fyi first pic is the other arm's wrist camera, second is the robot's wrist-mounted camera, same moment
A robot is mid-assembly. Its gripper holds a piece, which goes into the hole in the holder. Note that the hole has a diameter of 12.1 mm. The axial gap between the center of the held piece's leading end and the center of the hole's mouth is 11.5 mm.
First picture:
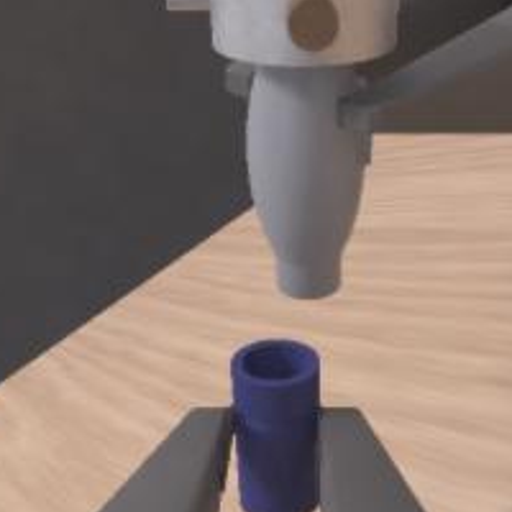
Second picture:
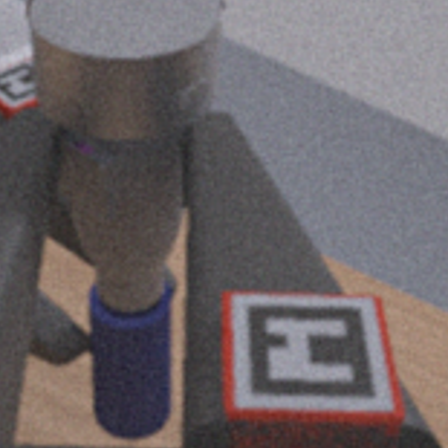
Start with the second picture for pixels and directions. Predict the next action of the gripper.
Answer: Move the piece 9.6 mm farther from the camera. Then guide it straight in.
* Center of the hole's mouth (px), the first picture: [275, 361]
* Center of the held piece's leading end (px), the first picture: [308, 284]
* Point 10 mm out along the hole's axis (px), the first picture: [273, 312]
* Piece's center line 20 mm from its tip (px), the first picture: [307, 178]
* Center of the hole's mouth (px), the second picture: [130, 296]
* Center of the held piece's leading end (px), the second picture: [130, 287]
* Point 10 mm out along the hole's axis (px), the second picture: [129, 256]
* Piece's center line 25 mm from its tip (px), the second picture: [128, 174]
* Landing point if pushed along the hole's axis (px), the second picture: [130, 334]
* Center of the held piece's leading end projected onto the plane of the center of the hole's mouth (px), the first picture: [309, 340]
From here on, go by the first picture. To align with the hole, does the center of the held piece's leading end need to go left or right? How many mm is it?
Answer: 6.3 mm left
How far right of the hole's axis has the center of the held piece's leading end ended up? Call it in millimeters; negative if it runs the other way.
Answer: 6.3
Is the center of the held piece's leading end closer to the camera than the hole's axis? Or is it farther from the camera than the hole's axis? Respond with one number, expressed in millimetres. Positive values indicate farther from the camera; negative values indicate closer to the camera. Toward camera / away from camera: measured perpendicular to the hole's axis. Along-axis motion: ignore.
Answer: 7.2
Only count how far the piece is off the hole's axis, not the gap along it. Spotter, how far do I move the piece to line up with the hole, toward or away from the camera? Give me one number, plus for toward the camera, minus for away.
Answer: +7.2 mm
